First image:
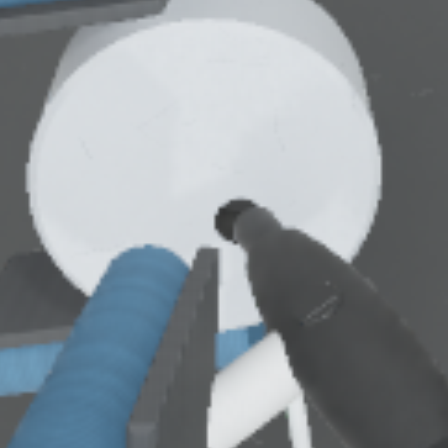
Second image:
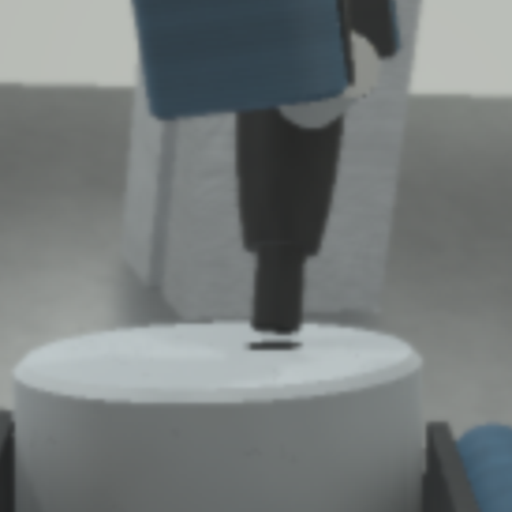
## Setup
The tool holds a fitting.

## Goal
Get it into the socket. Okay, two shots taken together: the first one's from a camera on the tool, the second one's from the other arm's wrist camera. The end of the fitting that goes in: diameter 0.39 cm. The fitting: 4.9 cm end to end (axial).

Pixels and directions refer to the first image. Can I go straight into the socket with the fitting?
No. Tilt the fitting's tail end 19.2° to the left, pivoting on its tip. Shift the fitting 1.2 mm to the left. Then guide it straight in.
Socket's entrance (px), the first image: (239, 221)
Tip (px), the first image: (253, 225)
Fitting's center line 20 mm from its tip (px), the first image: (344, 343)
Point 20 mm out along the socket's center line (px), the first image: (240, 345)
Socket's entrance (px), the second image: (273, 345)
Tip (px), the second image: (276, 330)
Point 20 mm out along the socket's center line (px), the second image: (270, 83)
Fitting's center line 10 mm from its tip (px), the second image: (284, 205)
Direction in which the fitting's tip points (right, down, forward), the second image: [-0.05, 0.95, -0.30]
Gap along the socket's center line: 1.0 mm
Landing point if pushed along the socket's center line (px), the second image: (276, 343)
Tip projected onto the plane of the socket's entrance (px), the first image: (253, 220)
